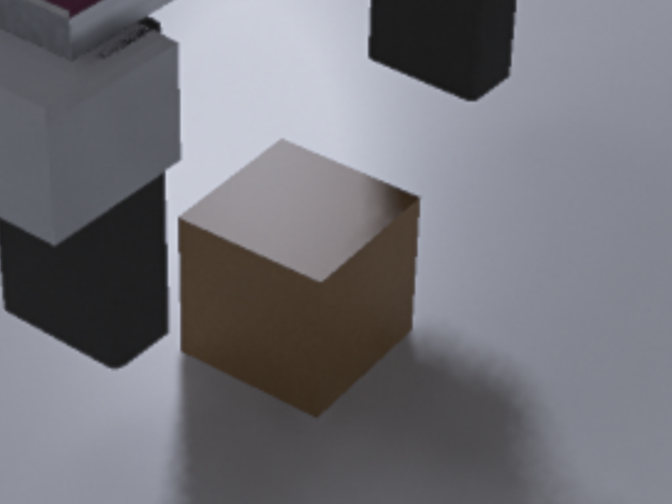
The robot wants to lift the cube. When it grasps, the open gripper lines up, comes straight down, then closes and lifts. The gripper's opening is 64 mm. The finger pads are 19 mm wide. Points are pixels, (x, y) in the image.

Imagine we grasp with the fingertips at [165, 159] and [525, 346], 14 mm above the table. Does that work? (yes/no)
yes
